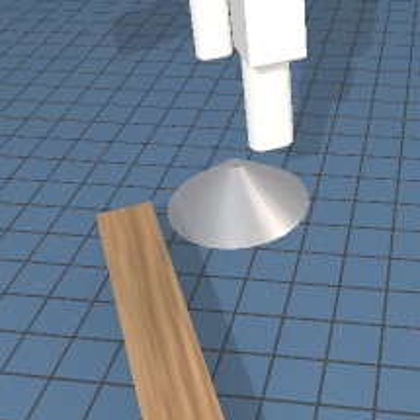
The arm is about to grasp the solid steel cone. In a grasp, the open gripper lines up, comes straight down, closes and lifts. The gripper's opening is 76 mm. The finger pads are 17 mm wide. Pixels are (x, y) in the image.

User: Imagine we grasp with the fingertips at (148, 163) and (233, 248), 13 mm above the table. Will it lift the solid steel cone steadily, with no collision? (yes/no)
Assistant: no
